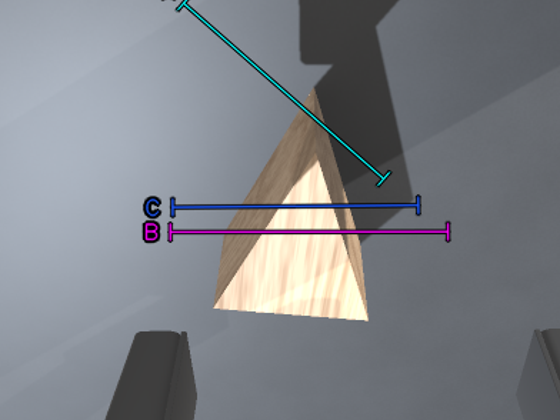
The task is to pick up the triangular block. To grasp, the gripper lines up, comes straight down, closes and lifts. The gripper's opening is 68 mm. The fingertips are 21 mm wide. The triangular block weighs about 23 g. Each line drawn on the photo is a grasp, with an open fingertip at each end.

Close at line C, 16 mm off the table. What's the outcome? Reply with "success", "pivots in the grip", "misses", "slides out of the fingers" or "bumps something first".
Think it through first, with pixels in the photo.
Open fingertips: [172, 207] and [418, 205]
Way in: clear.
The fingers overlap it by 16 mm from their tips.
Width at the pads: 30 mm
Once gripped, the pads press on it about 20° from head-on.
Weight: about 23 g
Center of mass: [298, 227], 7 mm horizontally from the middle of where it's gripped
The pads can hold that.
Answer: success
